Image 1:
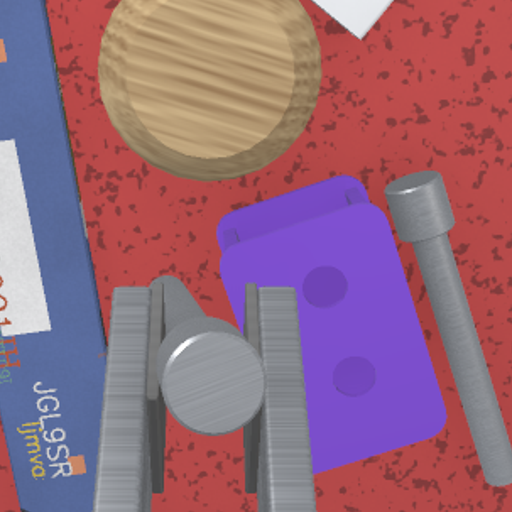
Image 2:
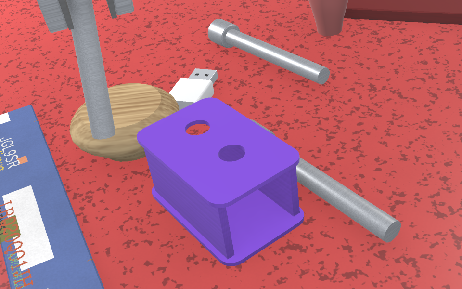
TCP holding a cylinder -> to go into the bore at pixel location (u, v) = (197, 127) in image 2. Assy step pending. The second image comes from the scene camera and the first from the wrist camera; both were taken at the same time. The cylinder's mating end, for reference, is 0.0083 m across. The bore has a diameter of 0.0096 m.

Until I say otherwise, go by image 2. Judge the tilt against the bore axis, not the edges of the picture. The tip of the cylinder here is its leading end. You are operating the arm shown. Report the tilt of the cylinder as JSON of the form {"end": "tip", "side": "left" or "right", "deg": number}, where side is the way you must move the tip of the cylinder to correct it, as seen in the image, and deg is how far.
{"end": "tip", "side": "right", "deg": 5.3}

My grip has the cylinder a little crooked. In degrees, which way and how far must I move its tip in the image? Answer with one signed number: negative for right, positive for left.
-5.3°

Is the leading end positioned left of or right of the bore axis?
Left

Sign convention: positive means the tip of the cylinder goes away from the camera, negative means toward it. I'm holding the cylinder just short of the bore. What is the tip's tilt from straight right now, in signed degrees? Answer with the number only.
-11.1

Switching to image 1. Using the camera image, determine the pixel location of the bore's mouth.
[325, 287]

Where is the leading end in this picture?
[166, 295]

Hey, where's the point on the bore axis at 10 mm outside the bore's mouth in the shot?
[331, 302]

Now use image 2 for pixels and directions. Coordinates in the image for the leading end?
[103, 134]

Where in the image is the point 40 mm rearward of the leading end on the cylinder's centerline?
[83, 24]

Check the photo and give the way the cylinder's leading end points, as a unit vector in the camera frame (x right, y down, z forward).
[0.08, 0.90, 0.42]

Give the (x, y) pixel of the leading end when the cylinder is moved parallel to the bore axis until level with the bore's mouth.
[109, 151]

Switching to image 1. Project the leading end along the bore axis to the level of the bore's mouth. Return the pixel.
[167, 283]
